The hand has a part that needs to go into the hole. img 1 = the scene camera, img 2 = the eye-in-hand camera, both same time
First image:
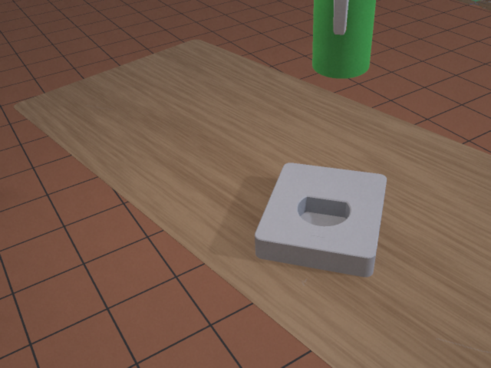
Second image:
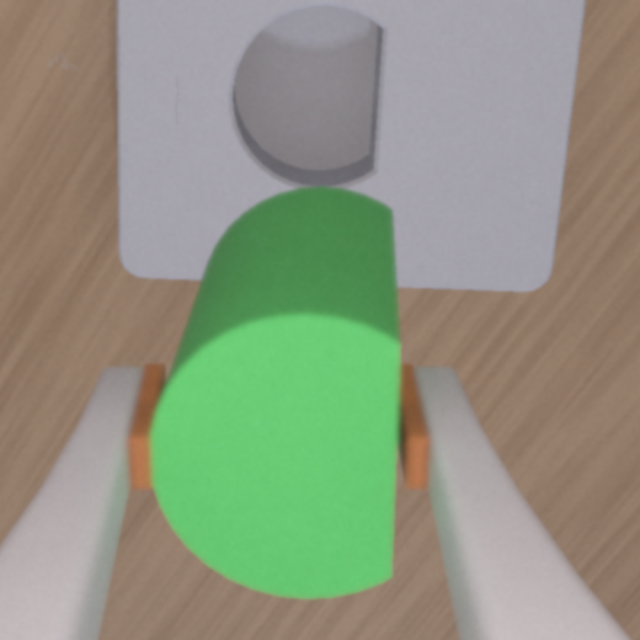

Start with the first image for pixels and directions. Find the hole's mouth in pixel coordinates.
(323, 208)
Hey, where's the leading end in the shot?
(340, 64)
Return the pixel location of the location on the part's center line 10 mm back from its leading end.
(341, 45)
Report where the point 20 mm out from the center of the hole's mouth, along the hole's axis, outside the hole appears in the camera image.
(325, 180)
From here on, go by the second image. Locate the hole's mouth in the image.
(322, 99)
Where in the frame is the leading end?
(320, 304)
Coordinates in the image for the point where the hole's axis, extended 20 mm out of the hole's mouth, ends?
(327, 124)
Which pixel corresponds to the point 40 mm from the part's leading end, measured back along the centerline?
(305, 462)
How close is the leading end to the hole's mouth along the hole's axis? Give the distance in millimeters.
91 mm
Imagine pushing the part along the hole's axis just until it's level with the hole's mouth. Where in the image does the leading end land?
(303, 128)
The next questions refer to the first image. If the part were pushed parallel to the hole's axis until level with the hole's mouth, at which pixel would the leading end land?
(331, 212)
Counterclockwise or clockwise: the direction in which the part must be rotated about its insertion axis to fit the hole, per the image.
clockwise
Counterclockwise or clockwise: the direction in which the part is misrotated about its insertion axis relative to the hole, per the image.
counterclockwise
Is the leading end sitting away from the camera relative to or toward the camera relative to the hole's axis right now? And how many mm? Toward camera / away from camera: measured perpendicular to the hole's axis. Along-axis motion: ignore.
Toward, 4 mm
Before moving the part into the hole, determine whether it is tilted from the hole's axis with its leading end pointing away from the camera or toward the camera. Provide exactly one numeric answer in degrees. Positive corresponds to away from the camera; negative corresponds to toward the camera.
4
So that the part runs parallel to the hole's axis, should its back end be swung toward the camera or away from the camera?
Away
